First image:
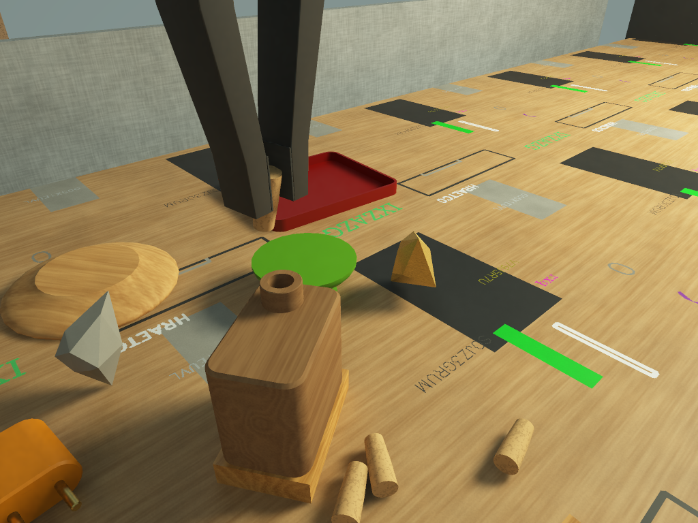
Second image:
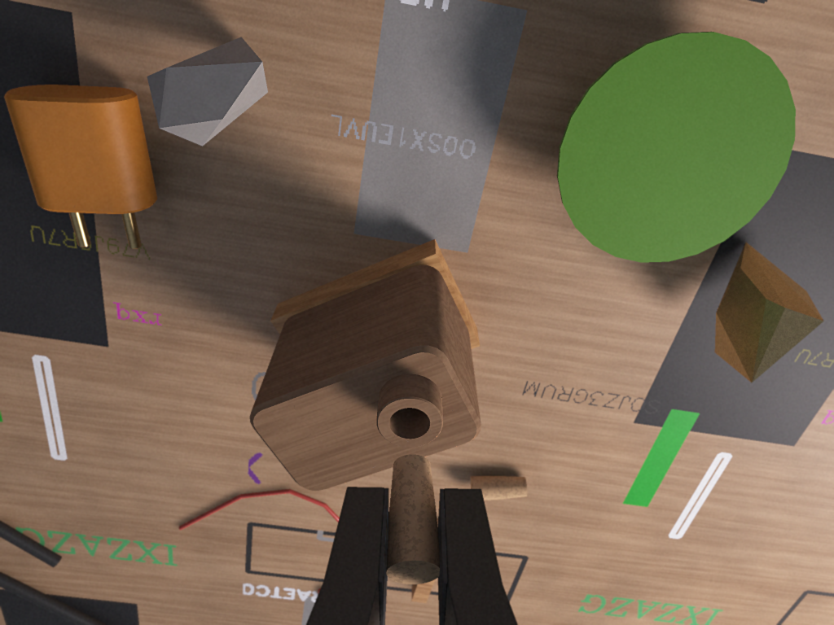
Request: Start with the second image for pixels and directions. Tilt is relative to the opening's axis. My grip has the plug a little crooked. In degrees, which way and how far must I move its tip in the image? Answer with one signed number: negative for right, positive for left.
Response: -1.8°

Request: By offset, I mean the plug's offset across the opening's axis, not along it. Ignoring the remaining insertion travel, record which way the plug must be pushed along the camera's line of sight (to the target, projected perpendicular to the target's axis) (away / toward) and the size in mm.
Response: Away, 8.9 mm

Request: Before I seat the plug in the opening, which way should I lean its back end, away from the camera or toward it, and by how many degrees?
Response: Toward the camera, by 11.4 degrees.

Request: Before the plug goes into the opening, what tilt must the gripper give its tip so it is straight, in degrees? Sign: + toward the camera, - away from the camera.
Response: -11.4°

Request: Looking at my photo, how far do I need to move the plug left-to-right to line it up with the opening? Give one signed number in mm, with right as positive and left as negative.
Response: -0.8 mm
